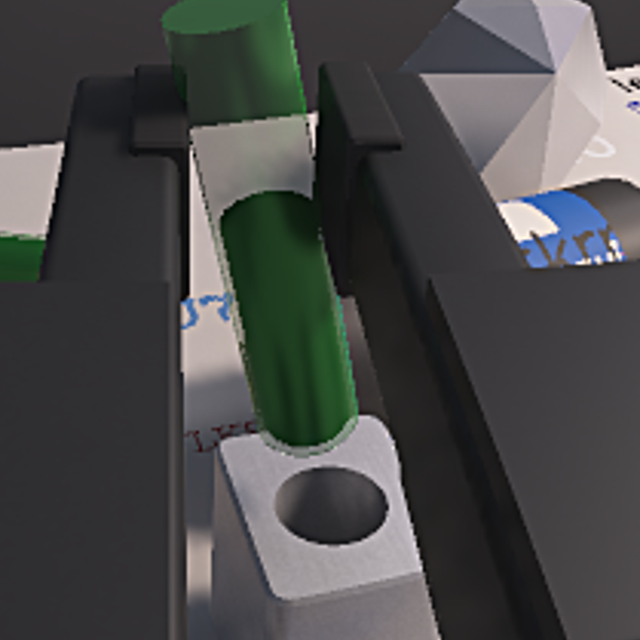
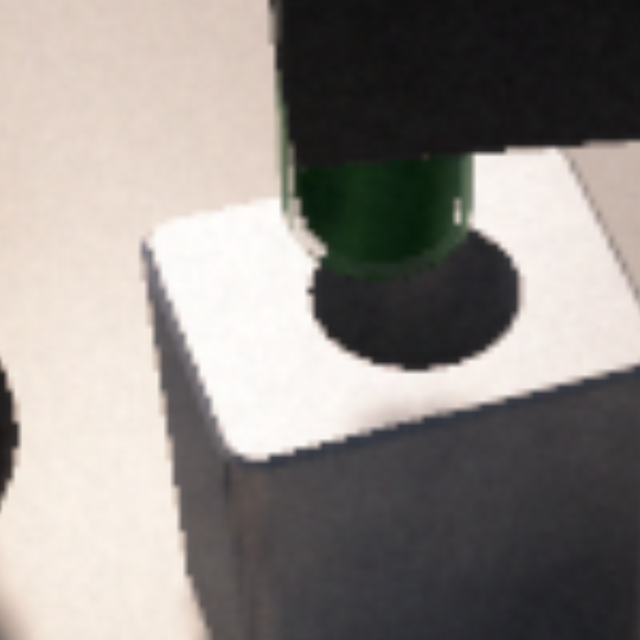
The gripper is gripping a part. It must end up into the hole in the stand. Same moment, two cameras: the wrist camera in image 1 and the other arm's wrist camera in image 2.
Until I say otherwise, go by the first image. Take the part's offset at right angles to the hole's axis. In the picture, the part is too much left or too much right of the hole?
Too much left
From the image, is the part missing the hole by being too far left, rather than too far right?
Yes
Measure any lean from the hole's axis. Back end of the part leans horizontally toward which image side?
Left
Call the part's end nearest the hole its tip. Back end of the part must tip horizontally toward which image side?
Right
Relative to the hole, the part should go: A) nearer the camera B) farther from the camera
A
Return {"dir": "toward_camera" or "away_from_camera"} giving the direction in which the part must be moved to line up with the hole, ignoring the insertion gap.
{"dir": "toward_camera"}
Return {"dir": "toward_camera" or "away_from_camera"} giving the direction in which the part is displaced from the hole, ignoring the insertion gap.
{"dir": "away_from_camera"}
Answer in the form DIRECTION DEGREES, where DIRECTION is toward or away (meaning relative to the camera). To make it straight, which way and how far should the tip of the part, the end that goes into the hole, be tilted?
toward 3
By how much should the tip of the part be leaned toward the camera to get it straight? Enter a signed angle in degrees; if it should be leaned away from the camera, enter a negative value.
3°
